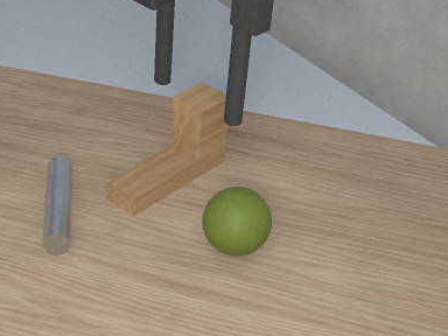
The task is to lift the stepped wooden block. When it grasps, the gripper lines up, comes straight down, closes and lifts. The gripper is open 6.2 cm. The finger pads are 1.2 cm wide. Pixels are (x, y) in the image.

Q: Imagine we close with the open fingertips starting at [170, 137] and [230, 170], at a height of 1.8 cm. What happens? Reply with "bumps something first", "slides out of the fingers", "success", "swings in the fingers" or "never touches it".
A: success
